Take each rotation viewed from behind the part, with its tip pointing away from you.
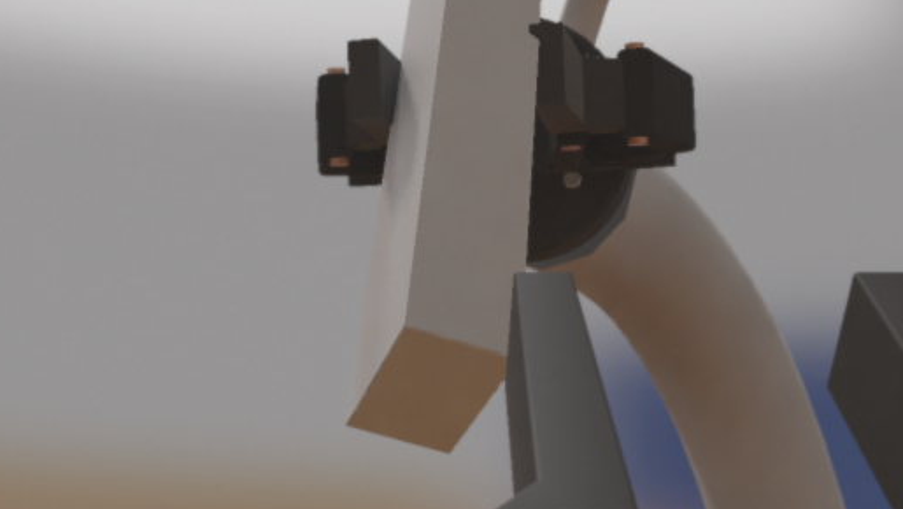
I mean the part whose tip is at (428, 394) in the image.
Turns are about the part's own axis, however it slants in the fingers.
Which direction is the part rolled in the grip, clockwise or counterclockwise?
counterclockwise
